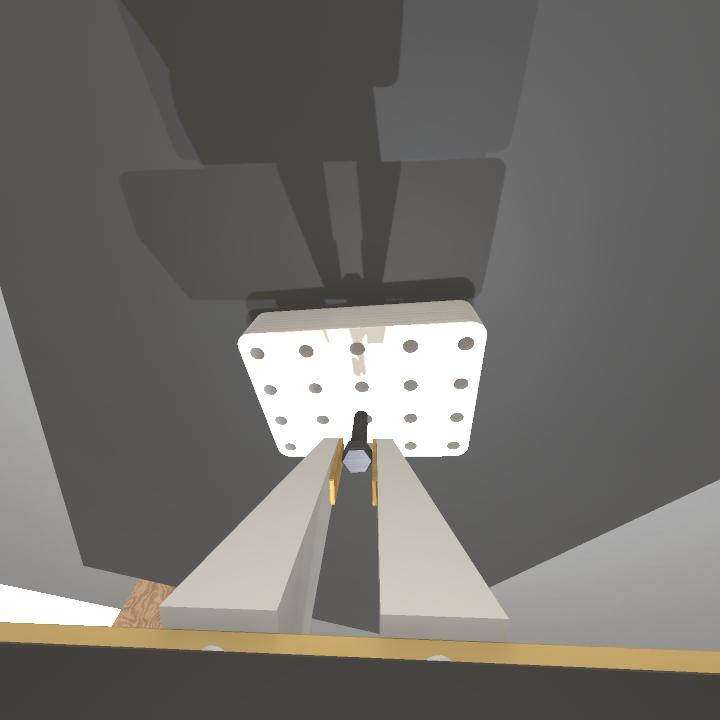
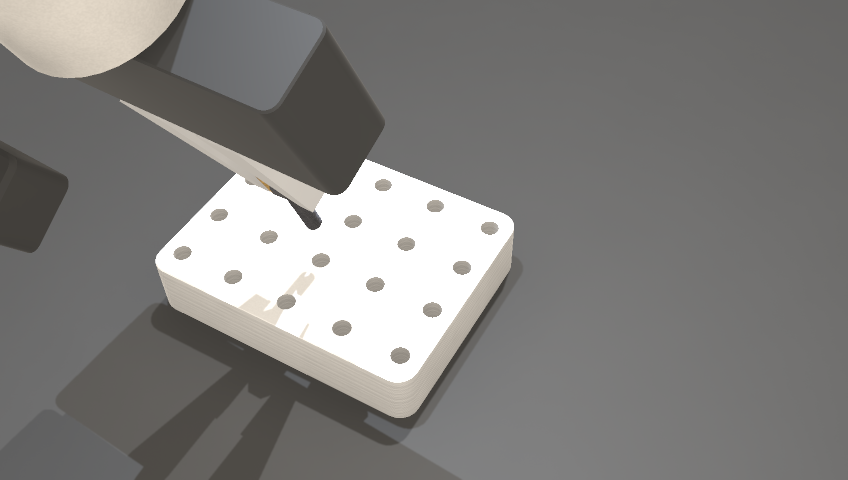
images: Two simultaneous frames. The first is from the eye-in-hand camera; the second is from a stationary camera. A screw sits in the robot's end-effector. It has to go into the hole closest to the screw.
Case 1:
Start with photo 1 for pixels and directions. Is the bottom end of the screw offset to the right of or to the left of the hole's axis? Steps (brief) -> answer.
Tip at (361, 416), hole at (362, 387)
Gap along the axis ≈ 25.6 mm
Pushed straight in, it lands at (363, 387)
Its miss has a component of 2.0 px right
Scale that way ≈ 1.55 px/mm
Offset = 2.0 / 1.55 = 1.3 mm
Final answer: right

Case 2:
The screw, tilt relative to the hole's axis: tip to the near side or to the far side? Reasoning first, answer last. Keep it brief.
If it were straight, the screw would be seen about 46° from end-on
It's seen about 27° from end-on
Its tail end leans 46 - 27 = 19° to the near side, so its tip points to the far side
Final answer: far side
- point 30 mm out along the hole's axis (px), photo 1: (358, 421)
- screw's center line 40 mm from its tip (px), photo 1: (357, 458)
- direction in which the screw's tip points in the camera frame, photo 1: [0.05, -0.27, 0.96]
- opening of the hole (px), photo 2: (320, 260)
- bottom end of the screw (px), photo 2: (314, 222)
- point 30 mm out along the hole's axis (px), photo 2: (314, 218)
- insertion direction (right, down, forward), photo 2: [0.02, 0.66, 0.75]
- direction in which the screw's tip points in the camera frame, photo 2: [0.22, 0.44, 0.87]
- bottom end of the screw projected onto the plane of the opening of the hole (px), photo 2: (319, 258)

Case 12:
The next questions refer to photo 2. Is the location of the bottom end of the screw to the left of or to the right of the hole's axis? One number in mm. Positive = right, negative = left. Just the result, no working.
-0.5

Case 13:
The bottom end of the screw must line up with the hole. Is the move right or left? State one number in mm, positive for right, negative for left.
0.5

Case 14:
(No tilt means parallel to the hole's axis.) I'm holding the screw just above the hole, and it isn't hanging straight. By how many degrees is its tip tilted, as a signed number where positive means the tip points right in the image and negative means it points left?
14°

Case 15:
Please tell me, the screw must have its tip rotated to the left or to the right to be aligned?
To the left.

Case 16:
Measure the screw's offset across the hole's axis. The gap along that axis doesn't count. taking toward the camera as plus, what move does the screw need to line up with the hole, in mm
+1.2 mm

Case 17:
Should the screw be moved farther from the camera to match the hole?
No
